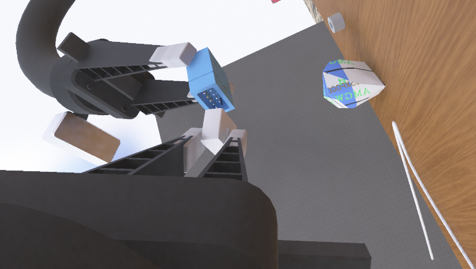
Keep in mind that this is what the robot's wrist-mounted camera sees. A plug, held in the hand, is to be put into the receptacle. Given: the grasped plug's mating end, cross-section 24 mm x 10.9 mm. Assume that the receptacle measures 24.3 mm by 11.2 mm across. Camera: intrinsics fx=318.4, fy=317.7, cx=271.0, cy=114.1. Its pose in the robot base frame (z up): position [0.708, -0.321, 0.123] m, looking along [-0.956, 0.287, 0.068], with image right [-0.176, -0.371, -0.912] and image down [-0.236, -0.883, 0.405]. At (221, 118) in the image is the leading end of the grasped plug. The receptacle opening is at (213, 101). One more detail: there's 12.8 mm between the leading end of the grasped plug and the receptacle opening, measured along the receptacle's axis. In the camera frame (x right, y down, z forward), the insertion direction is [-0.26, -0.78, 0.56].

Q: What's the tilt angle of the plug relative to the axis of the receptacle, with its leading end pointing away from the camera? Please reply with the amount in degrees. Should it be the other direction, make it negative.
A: -6.7

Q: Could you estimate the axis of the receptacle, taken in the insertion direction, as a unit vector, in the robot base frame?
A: [-0.31, 0.95, -0.04]

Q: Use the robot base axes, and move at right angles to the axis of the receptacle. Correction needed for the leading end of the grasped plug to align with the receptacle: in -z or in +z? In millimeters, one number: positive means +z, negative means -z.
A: 1.9

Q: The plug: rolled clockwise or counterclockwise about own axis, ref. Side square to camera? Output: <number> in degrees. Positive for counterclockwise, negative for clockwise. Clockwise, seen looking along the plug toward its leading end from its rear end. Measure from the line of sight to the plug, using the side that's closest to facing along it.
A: 26.3

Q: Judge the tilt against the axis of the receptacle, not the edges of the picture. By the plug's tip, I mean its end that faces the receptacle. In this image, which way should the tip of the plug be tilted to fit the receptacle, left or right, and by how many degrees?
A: Left, 17.0 degrees

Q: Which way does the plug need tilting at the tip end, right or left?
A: Left

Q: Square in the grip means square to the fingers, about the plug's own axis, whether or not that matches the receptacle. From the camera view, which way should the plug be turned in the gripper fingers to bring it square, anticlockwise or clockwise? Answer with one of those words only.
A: clockwise

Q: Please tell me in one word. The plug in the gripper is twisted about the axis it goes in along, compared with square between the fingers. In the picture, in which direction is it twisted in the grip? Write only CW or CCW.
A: CCW

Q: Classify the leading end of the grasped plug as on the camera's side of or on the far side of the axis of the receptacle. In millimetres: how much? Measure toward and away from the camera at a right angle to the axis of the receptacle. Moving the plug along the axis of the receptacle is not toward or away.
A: 1.5 mm to the far side

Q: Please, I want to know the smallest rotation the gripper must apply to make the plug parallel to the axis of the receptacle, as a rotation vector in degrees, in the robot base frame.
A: [17, 6, 1]

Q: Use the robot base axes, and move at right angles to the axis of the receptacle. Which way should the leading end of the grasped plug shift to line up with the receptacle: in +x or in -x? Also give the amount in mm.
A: 2.1 mm +x

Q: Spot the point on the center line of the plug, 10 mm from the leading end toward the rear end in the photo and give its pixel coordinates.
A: (219, 133)

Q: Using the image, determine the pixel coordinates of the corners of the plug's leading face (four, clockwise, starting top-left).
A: (204, 109), (222, 107), (237, 126), (221, 128)

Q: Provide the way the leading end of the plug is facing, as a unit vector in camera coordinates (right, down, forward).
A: [0.03, -0.87, 0.49]

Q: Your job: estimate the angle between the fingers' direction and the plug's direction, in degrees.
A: 50.8

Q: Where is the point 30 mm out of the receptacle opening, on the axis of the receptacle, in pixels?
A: (222, 141)

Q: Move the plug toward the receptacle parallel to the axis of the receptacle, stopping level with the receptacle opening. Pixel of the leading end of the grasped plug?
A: (218, 102)
